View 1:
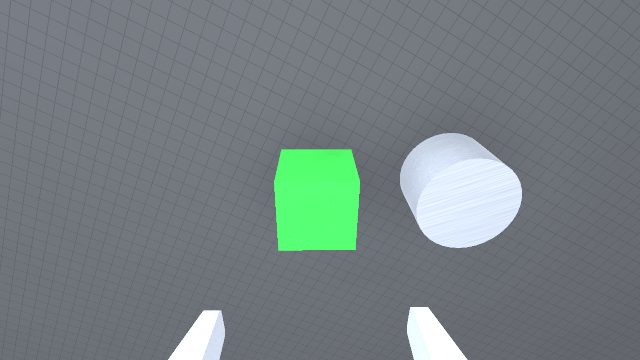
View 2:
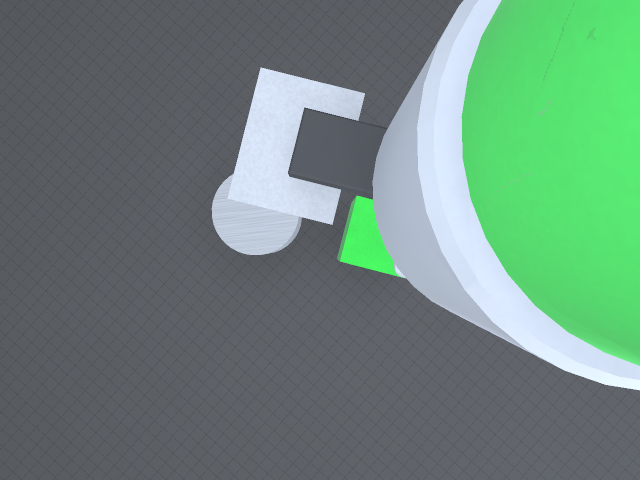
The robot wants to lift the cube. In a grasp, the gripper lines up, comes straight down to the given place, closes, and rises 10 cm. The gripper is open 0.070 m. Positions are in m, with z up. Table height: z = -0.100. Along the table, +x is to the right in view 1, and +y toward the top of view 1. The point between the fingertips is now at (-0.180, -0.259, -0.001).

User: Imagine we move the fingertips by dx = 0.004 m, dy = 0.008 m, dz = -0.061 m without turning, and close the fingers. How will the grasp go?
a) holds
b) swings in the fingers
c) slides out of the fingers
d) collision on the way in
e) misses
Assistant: a
